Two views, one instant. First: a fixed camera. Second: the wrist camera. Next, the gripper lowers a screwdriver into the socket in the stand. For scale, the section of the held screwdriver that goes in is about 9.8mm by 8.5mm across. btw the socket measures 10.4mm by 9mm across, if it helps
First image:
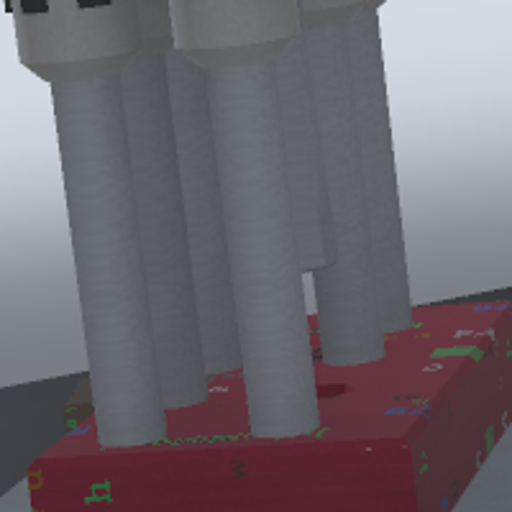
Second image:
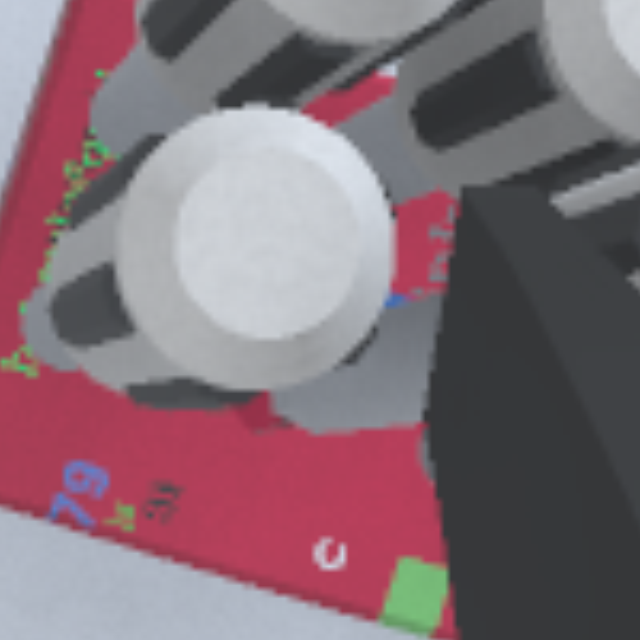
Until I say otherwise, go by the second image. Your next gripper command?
Roll the screwdriver 19 degrees clockwise, as seen from its tail end. Then guide it straight in.
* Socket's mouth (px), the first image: (321, 391)
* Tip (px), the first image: (306, 268)
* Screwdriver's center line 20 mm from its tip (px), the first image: (287, 135)
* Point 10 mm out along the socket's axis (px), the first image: (313, 326)
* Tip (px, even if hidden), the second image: (312, 383)
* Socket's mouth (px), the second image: (269, 387)
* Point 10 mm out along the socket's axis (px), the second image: (291, 385)
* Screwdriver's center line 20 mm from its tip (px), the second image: (369, 372)
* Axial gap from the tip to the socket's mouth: 18.8 mm
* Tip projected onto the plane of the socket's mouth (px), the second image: (270, 387)
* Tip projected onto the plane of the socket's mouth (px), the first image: (321, 391)
